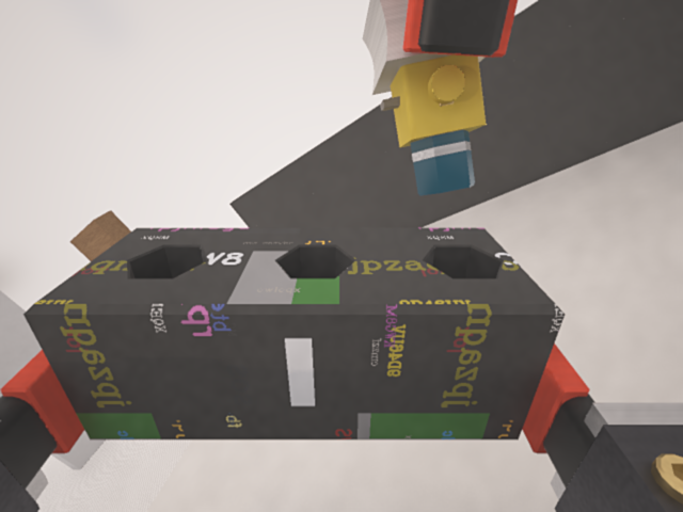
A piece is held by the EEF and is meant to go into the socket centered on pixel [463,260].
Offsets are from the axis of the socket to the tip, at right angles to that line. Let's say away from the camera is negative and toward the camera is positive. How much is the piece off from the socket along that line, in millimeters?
-18 mm
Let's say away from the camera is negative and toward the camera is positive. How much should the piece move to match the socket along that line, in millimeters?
+18 mm
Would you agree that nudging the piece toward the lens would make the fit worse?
No
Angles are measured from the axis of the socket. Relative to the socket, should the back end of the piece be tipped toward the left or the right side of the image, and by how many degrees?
Toward the right side, 16 degrees
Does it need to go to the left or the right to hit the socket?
right
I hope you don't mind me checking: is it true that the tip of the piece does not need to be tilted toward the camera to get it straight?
Yes
